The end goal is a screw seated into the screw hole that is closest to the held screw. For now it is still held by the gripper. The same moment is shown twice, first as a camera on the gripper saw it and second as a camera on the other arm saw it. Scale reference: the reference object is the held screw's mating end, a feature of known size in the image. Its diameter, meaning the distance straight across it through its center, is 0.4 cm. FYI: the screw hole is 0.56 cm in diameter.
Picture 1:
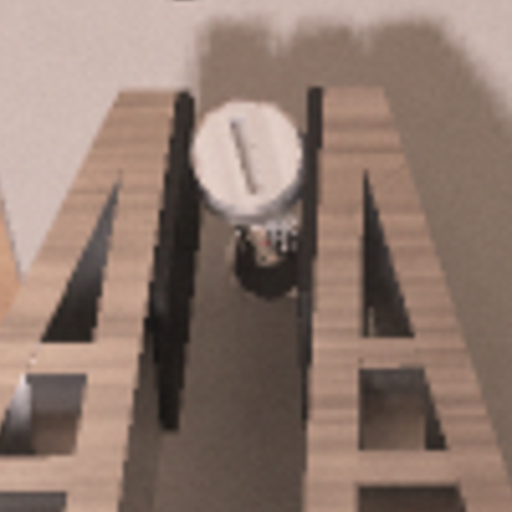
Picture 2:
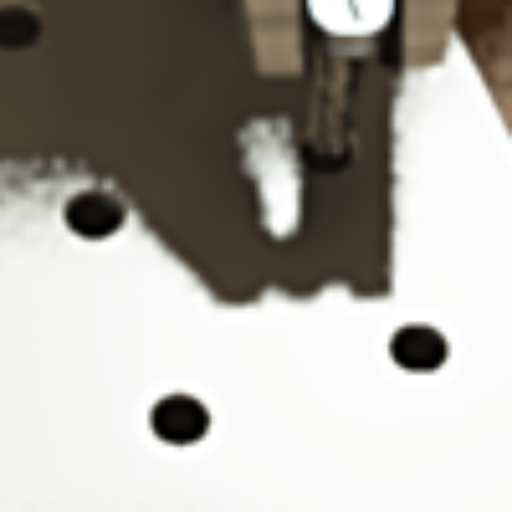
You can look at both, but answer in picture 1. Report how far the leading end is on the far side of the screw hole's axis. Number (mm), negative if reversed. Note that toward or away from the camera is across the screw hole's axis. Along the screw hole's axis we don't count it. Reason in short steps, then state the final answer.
Picture 1: leading end at [268, 238], screw hole at [271, 258]
Picture 2: leading end at [329, 136], screw hole at [326, 148]
Let g be the gap along the axis, d the offset away from picture 1's camera, and s the offset to the right in picture 1
s ≈ 0.1 mm
In picture 1 it looks 1.4 mm out along the axis: 0.28 g + 0.96 d = 1.4
In picture 2 it looks 1.2 mm out along the axis: 0.58 g - 0.74 d - 0.34 s = 1.2
Solving: g = 2.9 mm, d = 0.6 mm
Answer: +0.6
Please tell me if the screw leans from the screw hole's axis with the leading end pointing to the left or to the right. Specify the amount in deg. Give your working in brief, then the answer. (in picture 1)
Leading end at [268, 238]
20 mm back along its center line: [246, 155]
If it were straight, that would be at [248, 149]
The difference has a component of 3.2 px to the left
At about 16.07 px/mm, that's 3.2 / 16.07 = 0.2 mm
Its back end leans asin(0.2 / 20) = 1° that way, so its leading end points to the right
Answer: Right, 1 degree
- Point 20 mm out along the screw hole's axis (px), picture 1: [251, 173]
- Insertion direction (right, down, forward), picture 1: [-0.01, 0.35, 0.94]
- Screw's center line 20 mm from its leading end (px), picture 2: [350, 2]
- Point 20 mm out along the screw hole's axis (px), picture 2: [345, 20]
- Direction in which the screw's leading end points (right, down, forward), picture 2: [-0.01, 0.46, 0.89]
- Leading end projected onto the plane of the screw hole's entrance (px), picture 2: [326, 154]
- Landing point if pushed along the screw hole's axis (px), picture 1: [271, 249]
